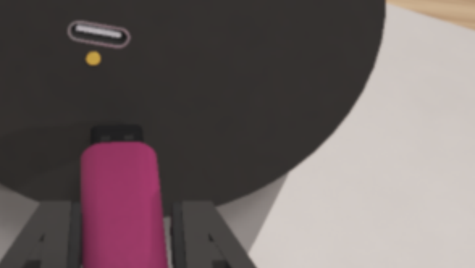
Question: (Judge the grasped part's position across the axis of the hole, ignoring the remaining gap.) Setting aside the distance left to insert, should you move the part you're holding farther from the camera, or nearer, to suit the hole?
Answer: Nearer
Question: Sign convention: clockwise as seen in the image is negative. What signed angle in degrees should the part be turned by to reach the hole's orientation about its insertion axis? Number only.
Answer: -13
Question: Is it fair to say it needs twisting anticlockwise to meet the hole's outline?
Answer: No
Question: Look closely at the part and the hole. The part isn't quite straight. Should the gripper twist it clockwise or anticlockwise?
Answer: clockwise
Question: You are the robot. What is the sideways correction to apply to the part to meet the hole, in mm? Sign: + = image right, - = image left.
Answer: -1.8 mm
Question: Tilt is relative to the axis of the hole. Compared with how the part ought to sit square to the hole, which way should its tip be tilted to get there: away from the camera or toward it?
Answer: Away from the camera
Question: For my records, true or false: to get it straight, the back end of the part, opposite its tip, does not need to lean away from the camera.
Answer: True
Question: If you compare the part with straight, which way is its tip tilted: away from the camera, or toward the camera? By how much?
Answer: Toward the camera, 3 degrees
